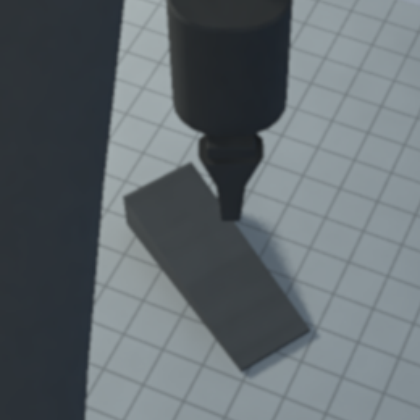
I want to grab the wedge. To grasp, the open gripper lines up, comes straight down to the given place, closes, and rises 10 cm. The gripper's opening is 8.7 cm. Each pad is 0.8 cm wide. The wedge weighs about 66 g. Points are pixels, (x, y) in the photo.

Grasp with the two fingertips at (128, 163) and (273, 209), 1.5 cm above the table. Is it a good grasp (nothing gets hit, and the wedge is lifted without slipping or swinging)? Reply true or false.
false
